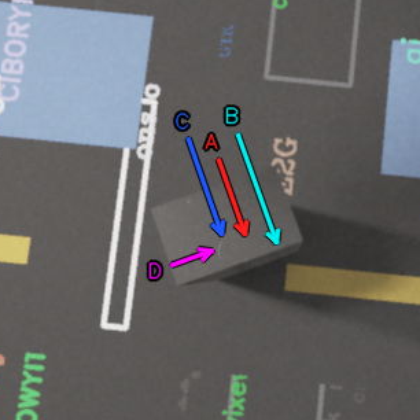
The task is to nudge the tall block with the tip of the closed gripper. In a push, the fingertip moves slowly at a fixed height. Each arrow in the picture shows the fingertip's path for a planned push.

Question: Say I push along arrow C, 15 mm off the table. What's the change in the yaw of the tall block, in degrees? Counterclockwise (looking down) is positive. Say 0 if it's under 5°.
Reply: 25
